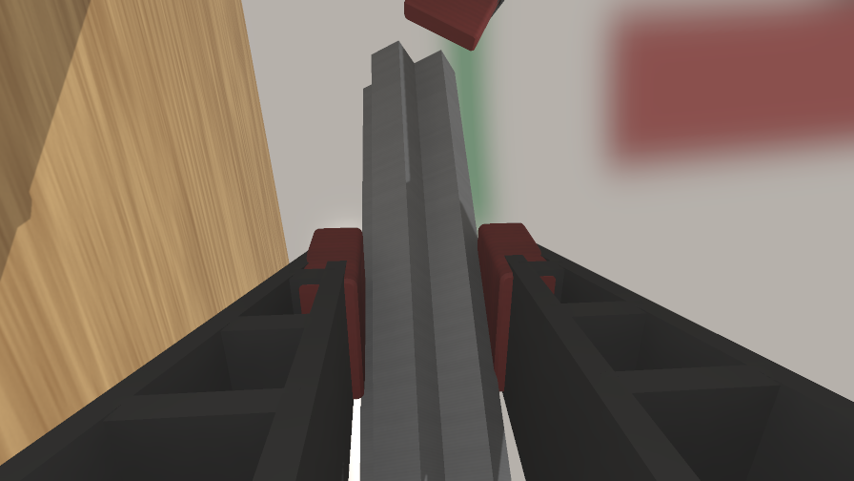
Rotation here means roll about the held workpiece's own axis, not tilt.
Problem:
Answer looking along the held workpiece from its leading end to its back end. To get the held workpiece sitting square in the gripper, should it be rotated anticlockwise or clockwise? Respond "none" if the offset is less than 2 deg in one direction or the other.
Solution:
anticlockwise
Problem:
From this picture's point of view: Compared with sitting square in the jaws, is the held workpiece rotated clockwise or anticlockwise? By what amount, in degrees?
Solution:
31 deg anticlockwise
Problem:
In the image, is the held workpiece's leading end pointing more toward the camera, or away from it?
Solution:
away
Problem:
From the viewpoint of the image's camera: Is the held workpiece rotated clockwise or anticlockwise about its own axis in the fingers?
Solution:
anticlockwise
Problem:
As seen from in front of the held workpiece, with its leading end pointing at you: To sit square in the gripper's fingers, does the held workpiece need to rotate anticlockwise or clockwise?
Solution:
anticlockwise
